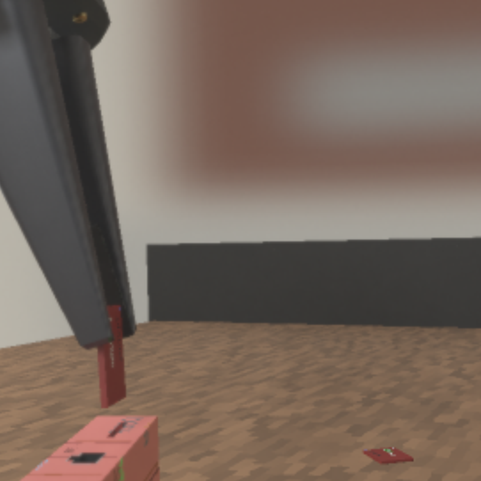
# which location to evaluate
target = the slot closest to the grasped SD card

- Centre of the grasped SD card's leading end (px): (114, 402)
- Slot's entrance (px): (118, 429)
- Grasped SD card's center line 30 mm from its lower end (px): (108, 312)
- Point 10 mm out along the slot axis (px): (117, 399)
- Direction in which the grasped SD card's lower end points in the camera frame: [0.07, 1.00, 0.00]
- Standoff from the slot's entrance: 9.8 mm
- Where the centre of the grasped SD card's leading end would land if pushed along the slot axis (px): (115, 431)

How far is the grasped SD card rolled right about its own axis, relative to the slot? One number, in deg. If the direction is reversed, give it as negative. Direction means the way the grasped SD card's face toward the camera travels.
-2

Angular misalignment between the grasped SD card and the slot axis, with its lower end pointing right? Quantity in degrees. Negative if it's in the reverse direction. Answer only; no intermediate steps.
2

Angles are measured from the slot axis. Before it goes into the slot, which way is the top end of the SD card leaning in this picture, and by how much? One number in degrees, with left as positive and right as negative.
2°

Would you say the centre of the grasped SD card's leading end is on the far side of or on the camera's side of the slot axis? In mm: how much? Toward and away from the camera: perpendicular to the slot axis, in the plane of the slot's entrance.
Hard to tell from this view: probably between 12.0 mm to the camera's side and 0.0 mm. A closer look or another angle would help.

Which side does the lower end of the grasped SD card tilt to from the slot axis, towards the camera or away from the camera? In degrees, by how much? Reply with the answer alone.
Towards, 3°

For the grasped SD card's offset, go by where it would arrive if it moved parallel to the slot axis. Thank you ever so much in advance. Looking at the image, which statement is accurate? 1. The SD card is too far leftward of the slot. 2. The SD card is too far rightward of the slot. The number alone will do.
1

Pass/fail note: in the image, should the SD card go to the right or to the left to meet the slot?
To the right
